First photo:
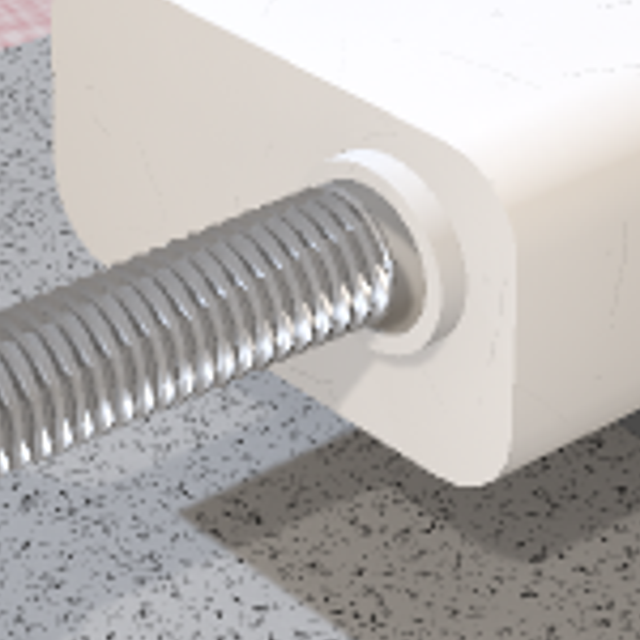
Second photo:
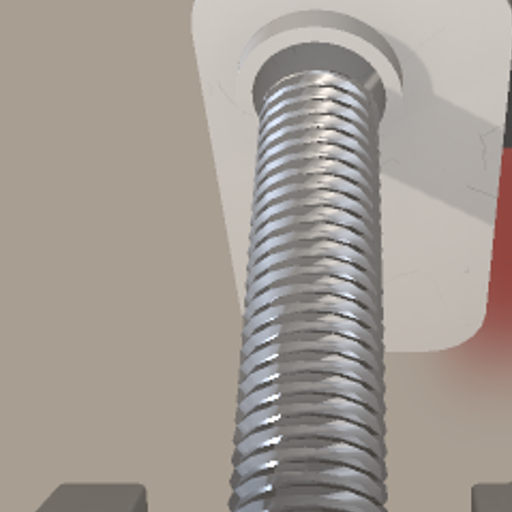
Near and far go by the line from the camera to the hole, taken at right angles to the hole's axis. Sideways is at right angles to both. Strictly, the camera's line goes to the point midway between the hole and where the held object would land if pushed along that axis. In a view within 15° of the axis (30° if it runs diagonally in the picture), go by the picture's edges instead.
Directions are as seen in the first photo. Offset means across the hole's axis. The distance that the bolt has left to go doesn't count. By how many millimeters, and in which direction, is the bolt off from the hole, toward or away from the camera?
1.3 mm away from the camera
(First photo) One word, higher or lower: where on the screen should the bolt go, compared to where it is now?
lower
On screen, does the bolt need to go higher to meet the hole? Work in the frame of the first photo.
No
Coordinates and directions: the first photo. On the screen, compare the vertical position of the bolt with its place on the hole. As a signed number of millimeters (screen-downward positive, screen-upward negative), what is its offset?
-1.2 mm
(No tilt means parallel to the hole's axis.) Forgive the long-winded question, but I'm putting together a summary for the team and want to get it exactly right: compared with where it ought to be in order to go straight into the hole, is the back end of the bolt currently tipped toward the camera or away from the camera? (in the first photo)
Away
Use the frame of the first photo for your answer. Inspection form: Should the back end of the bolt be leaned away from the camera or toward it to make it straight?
The back end should be leaned 4° toward the camera.
